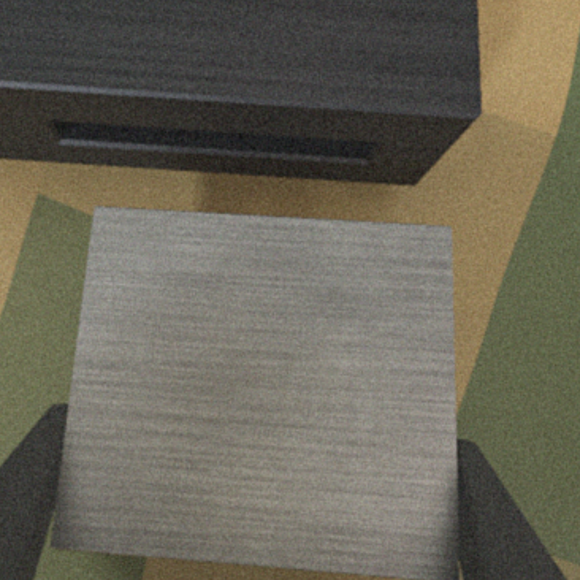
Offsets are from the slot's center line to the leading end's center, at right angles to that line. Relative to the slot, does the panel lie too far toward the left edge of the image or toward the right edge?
It lies too far toward the right edge.
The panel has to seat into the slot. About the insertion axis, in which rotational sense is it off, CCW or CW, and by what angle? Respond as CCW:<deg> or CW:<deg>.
CCW:3
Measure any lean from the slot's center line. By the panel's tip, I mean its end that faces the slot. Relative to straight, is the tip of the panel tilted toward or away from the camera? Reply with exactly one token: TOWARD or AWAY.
AWAY
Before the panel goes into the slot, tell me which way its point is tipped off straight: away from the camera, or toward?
Away
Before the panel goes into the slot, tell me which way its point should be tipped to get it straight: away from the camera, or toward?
Toward
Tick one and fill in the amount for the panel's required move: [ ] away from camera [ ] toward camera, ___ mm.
Away from camera, 6.1 mm
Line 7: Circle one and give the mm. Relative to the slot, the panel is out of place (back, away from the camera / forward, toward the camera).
Forward, toward the camera, 6.1 mm
